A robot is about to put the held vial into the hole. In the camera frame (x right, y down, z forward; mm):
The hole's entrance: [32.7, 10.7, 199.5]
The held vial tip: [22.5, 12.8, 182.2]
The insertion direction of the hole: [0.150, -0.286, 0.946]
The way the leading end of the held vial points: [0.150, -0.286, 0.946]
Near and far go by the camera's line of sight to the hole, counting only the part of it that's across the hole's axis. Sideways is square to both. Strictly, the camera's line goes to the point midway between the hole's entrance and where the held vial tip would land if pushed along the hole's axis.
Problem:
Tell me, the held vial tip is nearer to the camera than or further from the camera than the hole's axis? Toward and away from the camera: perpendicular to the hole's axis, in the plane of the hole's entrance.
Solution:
nearer
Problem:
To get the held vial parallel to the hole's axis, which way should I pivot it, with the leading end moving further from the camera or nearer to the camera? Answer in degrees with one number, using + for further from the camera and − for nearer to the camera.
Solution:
0
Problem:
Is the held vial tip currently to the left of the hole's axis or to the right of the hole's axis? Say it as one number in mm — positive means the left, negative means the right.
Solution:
7.5
